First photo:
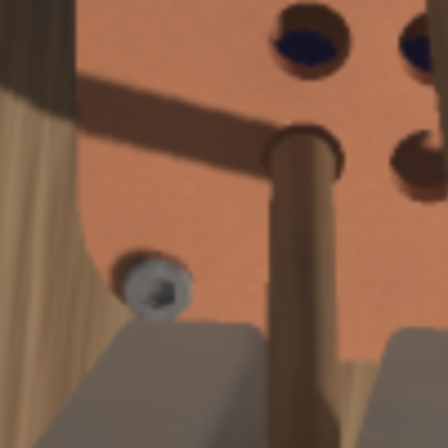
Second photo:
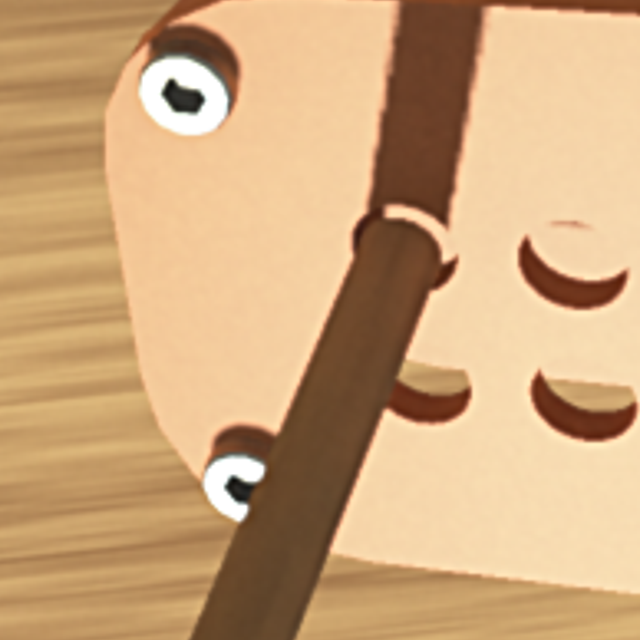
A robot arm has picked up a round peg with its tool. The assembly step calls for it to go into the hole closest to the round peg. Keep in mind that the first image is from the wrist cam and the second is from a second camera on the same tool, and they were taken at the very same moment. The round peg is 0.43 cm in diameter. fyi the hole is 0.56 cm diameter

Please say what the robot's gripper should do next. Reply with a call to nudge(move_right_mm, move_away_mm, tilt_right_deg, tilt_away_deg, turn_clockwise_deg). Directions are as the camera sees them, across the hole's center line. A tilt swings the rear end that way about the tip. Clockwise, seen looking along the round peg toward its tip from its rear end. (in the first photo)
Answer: nudge(0.1, -0.1, 0, 0, 0)
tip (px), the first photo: (302, 162)
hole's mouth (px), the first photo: (303, 160)
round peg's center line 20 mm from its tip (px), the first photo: (302, 302)
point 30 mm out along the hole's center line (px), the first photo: (304, 381)
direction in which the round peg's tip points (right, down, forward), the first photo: [-0.09, -0.53, 0.84]
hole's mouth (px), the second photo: (403, 250)
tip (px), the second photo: (401, 251)
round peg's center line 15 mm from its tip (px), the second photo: (321, 446)
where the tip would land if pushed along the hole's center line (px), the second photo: (402, 249)
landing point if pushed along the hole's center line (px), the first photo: (302, 161)
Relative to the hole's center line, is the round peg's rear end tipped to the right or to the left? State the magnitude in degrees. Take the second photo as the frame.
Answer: 0°
